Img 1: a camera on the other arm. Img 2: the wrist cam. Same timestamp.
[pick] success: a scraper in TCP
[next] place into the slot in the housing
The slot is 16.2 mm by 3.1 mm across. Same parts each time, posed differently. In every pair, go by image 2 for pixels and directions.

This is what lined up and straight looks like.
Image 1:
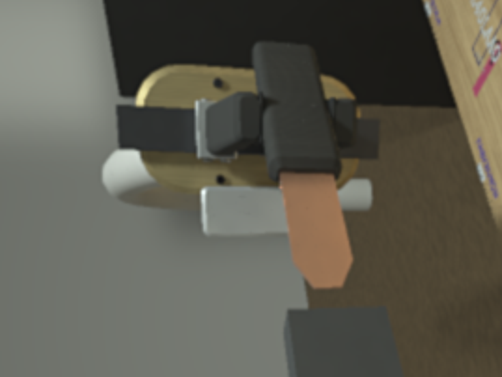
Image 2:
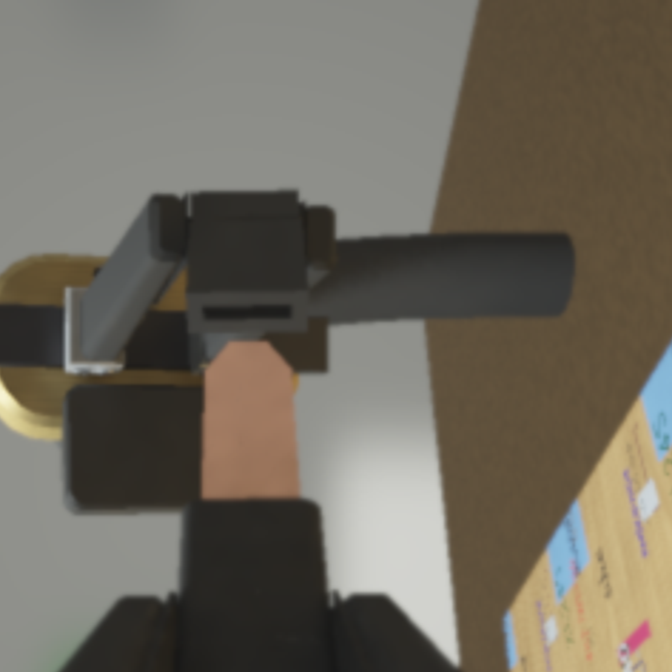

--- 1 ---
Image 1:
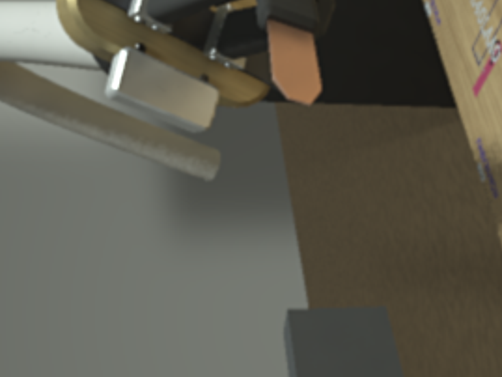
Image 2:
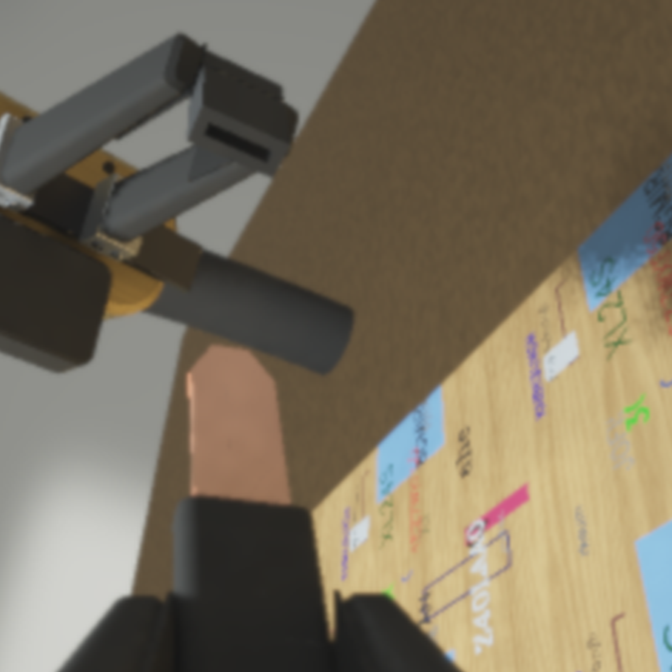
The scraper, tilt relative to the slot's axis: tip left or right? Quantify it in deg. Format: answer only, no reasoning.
2° left

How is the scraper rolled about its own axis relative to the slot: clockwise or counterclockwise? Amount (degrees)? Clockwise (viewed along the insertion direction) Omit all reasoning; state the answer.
12° counterclockwise

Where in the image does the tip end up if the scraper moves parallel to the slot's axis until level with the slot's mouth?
[227, 168]

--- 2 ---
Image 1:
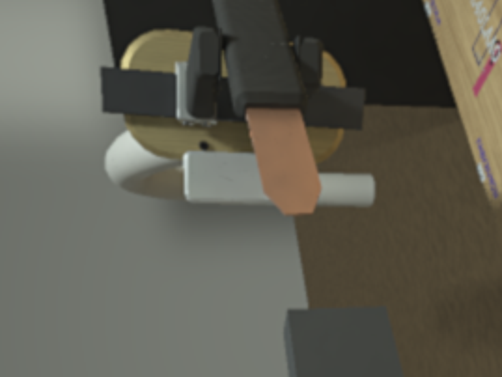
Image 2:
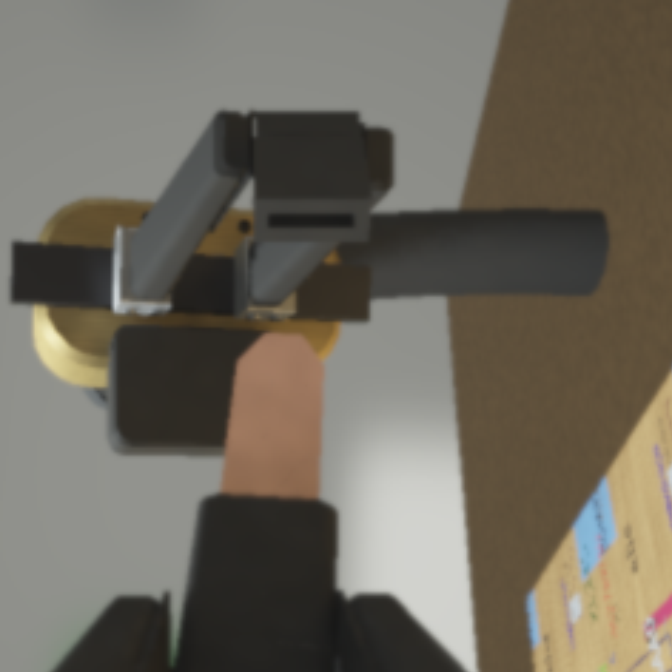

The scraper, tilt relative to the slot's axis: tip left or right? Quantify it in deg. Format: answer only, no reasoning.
4° right

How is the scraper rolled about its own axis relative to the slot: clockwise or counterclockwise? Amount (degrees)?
0°

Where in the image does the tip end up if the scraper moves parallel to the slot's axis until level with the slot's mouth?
[281, 250]

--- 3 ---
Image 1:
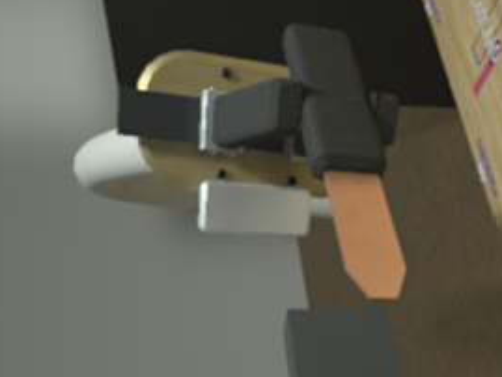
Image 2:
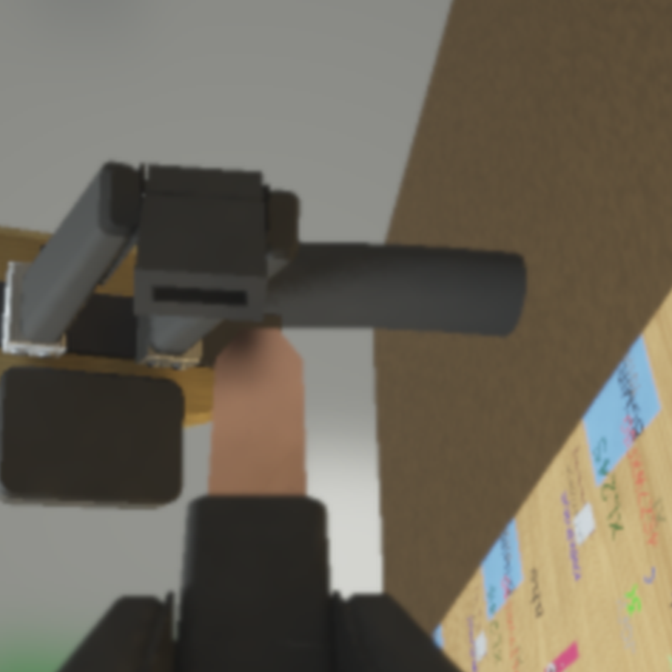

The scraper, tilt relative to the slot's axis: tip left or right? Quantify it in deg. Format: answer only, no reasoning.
2° right

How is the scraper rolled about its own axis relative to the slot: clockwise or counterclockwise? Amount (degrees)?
5° counterclockwise

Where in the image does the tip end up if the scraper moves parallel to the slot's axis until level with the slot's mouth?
[259, 325]

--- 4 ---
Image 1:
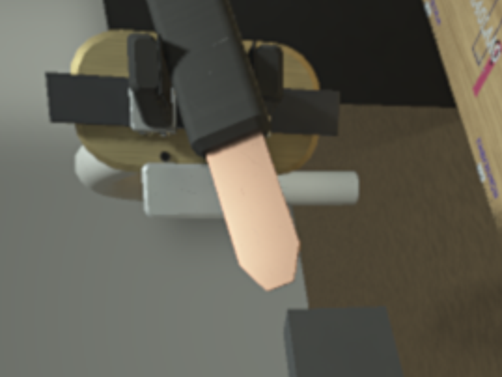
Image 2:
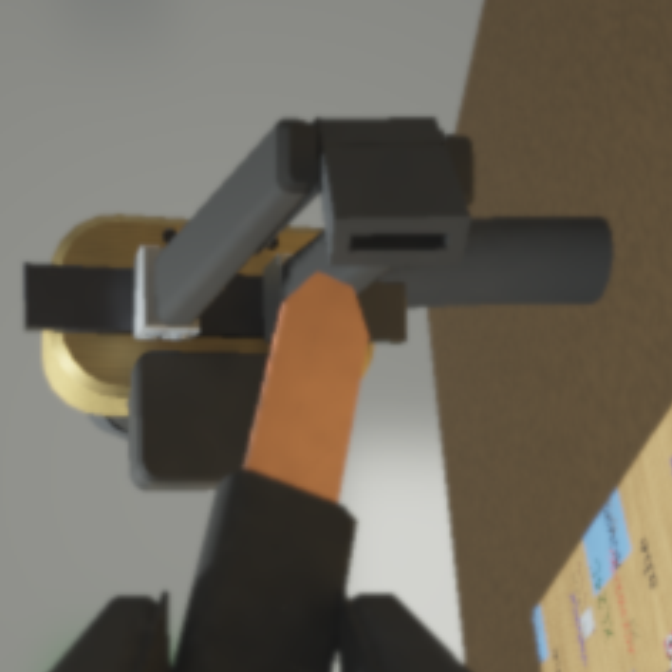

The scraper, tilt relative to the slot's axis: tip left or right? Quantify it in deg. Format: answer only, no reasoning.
16° right

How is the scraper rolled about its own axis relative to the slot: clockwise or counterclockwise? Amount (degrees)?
25° clockwise

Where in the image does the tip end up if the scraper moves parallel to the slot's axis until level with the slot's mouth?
[329, 249]
